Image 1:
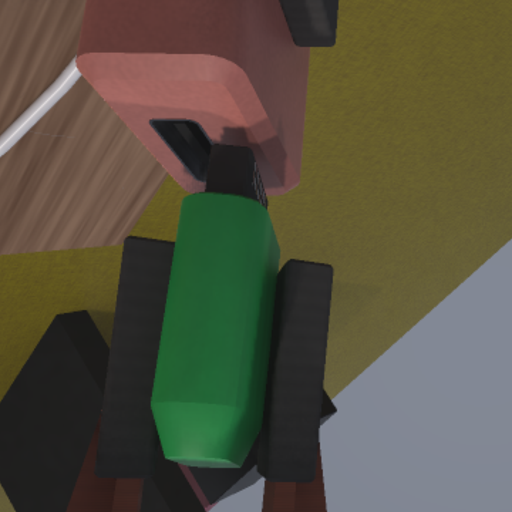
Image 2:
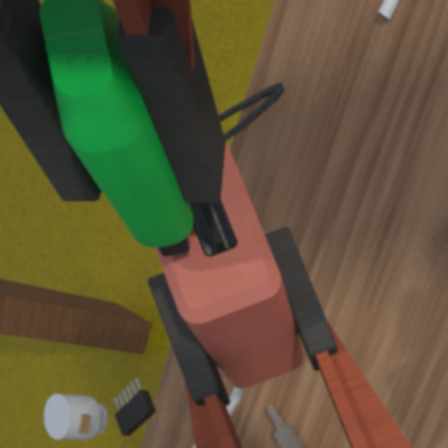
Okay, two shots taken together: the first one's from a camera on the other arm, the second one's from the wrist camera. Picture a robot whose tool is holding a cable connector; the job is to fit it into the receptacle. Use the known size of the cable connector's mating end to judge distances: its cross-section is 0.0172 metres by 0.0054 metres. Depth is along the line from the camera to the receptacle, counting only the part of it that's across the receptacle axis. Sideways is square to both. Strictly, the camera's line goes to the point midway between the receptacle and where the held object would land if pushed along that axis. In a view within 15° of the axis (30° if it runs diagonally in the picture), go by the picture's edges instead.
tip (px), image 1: (242, 174)
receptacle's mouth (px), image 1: (197, 153)
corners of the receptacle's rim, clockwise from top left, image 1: (149, 120), (195, 120), (237, 181), (198, 181)
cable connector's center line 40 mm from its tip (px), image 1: (207, 447)
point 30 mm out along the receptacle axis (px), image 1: (173, 350)
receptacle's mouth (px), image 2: (206, 210)
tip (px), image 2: (167, 213)
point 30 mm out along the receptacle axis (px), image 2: (157, 102)
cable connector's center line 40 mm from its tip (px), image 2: (81, 53)
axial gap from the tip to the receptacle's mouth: 0.0033 m
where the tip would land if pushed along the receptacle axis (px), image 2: (172, 222)
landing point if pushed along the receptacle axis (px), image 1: (244, 154)
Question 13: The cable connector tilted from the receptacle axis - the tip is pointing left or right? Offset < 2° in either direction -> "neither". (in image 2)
neither
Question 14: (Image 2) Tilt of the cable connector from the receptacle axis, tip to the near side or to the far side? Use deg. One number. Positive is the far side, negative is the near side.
2
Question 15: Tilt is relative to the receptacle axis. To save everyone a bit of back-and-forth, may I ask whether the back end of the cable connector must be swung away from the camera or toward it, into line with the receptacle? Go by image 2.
Away
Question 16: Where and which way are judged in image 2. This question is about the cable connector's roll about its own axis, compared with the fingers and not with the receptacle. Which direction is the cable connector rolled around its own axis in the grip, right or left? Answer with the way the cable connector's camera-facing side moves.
right
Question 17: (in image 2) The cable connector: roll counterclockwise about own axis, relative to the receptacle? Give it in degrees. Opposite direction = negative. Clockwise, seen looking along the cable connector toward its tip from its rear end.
-8
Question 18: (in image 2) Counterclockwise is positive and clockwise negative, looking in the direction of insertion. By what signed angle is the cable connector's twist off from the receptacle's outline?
-8°
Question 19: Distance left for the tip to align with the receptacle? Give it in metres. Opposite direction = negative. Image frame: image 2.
-0.0069
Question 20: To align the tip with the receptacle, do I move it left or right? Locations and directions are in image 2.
right
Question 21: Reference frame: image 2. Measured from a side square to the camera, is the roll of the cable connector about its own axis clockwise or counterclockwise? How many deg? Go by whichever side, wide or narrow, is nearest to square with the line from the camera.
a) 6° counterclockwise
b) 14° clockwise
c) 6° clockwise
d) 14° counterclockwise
b
